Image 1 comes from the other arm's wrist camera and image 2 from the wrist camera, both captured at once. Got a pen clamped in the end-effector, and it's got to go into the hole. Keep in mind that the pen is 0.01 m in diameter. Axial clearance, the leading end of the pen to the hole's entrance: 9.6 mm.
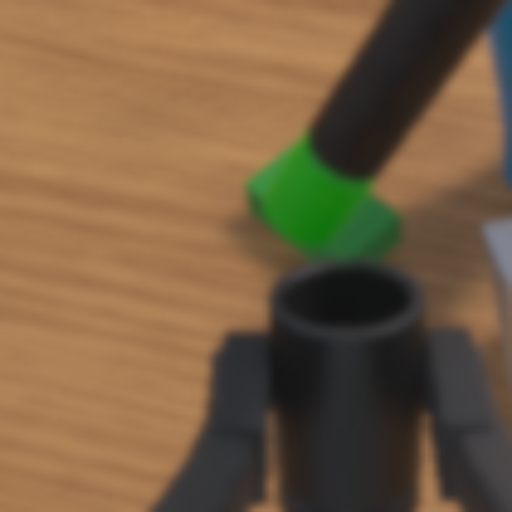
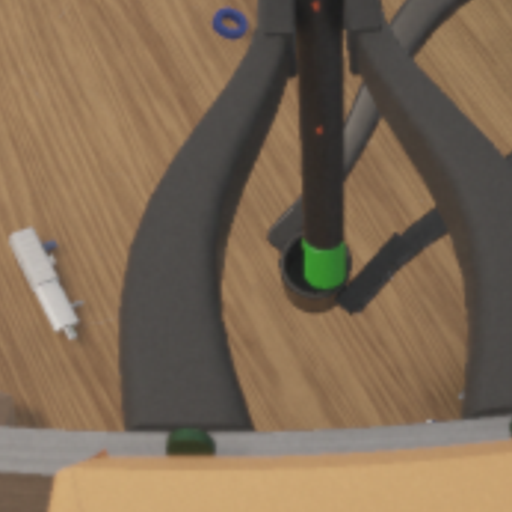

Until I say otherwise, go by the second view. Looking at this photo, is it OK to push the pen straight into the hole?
No. Tilt the pen's back end 35 degrees toward the bottom of the picture, pivoting on its leading end. Shift the pen 2.4 mm to the left and 5.4 mm toward the top of the picture. Then slide it straight in.
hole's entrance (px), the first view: [346, 294]
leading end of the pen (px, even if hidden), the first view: [299, 215]
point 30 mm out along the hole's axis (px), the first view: [343, 60]
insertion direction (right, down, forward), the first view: [0.03, 0.83, 0.55]
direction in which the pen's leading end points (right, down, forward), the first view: [-0.37, 0.47, 0.80]
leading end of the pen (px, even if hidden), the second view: [325, 276]
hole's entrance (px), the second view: [315, 262]
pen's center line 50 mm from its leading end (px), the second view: [321, 113]
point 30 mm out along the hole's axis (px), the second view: [315, 238]
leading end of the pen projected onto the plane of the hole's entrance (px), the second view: [324, 282]
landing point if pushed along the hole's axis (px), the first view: [301, 285]
